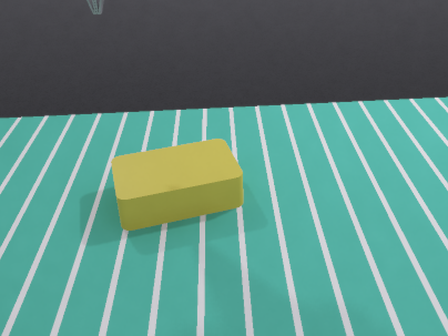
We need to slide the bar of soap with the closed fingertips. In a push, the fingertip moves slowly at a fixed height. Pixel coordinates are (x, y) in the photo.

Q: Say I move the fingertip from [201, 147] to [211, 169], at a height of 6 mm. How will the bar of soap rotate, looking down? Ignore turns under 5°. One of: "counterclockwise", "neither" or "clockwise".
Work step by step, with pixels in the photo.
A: In the photo, it goes mostly down.
The center of mass is at [176, 181]. Projected to the push's height, it's at [177, 189].
The push's line passes right of the center of mass.
Pushing down, right of the center of mass, turns it clockwise.
Answer: clockwise
